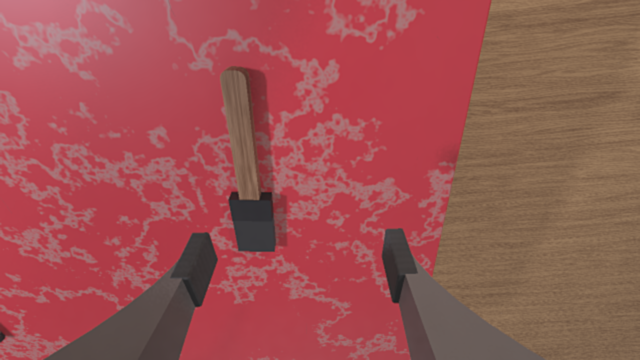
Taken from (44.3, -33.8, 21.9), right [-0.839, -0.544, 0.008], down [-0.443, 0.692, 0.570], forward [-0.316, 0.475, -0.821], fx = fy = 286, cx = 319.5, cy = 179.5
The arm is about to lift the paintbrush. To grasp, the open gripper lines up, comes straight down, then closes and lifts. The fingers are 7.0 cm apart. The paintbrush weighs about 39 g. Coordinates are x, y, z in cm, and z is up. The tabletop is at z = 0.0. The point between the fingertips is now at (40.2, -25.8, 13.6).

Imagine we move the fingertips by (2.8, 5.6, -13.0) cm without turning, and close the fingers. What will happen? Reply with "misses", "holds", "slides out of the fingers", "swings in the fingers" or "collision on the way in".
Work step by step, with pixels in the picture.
Open fingertips: (203, 156) and (285, 154)
Their height above the table: 0.6 cm
Way in: clear.
The fingers overlap it by 0.6 cm from their tips.
Width at the pads: 1.8 cm
Once gripped, the pads press on it head-on.
Weight: about 39 g
Center of mass: (249, 190), 3.8 cm horizontally from the middle of where it's gripped
The pads can hold that.
Answer: holds

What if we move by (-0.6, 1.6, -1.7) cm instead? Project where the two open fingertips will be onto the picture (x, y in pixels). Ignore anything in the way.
(225, 243) and (365, 240)

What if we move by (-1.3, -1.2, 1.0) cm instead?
(250, 260) and (434, 256)
